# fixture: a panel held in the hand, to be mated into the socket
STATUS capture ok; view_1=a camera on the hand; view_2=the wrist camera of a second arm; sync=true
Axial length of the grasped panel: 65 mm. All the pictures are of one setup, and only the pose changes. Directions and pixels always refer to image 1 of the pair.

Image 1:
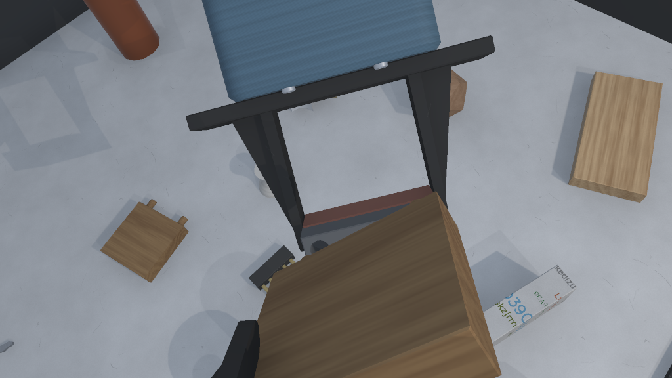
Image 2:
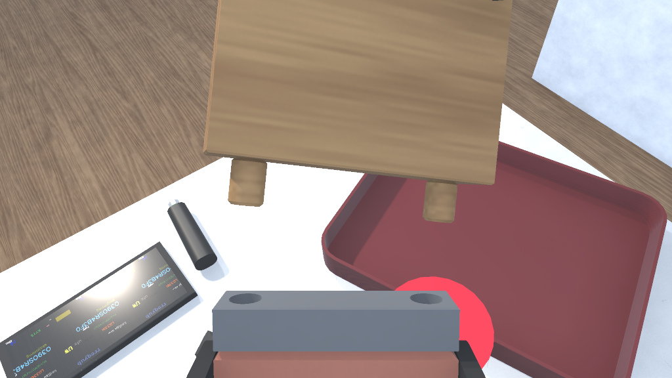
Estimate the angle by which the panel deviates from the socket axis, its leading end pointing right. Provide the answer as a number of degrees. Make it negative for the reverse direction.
5
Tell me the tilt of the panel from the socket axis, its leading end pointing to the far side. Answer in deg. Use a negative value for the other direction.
-6
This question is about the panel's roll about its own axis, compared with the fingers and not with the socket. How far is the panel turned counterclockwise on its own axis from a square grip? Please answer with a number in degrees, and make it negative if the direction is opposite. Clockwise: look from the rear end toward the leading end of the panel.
31
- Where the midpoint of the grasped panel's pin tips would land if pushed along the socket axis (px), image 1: (360, 212)
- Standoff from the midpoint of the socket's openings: 21 mm

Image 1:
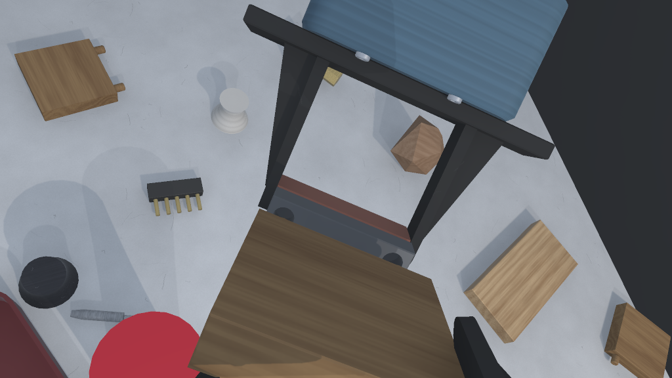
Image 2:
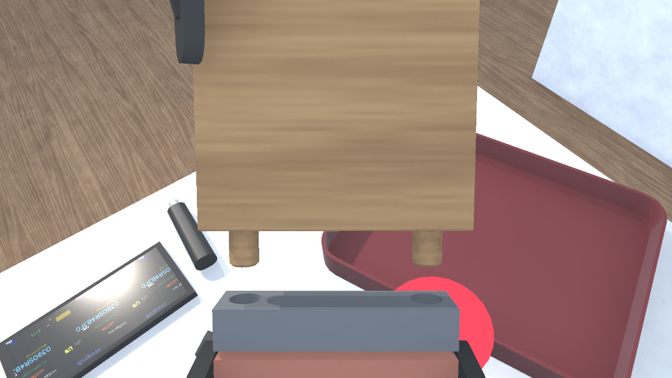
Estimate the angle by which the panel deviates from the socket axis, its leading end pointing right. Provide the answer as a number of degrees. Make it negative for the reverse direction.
0
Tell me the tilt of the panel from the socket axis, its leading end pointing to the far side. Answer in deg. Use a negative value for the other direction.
0
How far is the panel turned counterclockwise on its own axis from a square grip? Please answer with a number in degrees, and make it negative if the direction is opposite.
-25
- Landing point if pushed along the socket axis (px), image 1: (338, 240)
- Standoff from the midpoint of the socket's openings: 8 mm
